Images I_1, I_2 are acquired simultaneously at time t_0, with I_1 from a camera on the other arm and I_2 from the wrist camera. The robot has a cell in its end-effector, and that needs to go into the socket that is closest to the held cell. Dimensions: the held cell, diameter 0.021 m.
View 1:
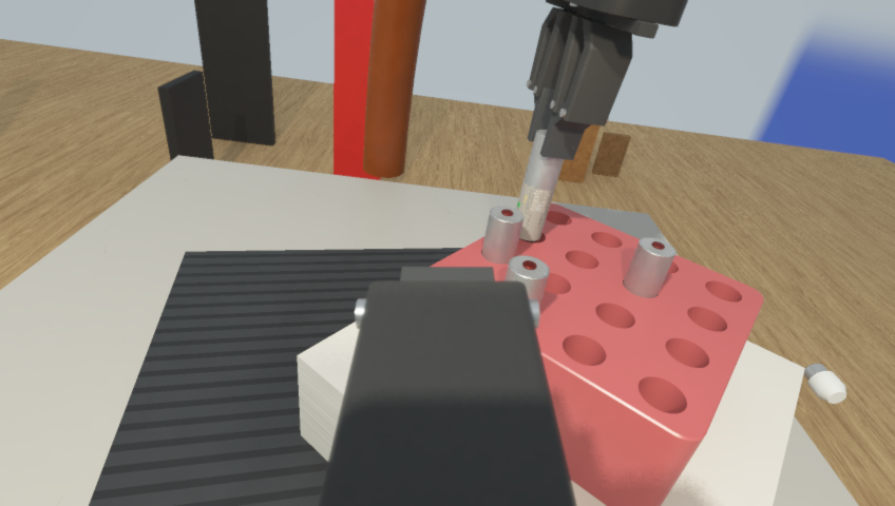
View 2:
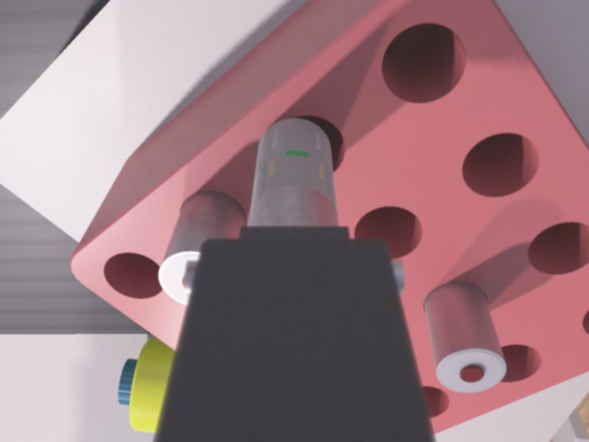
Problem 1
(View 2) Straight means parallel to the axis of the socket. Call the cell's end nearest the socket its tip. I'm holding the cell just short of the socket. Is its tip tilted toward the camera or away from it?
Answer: Away from the camera.

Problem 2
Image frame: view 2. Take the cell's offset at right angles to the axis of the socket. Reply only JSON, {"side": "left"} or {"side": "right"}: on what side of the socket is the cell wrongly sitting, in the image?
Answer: {"side": "left"}

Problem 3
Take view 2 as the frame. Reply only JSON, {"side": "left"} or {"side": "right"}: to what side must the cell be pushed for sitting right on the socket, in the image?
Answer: {"side": "right"}

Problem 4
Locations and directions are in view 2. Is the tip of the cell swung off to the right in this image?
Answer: No.
